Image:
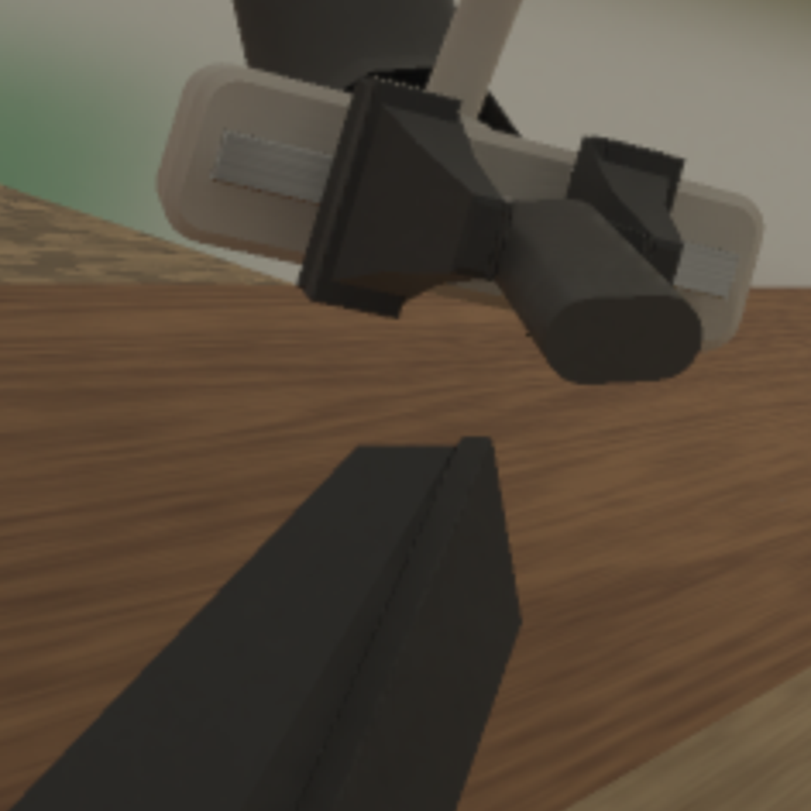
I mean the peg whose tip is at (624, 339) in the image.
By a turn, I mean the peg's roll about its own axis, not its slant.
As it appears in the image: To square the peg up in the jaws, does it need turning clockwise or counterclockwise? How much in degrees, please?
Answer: 15° clockwise
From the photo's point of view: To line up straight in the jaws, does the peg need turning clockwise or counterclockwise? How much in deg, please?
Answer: 15° clockwise
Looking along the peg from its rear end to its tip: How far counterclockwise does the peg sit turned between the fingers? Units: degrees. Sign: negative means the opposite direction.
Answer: -15
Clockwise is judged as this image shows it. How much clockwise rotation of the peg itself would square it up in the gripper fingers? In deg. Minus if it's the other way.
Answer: 15
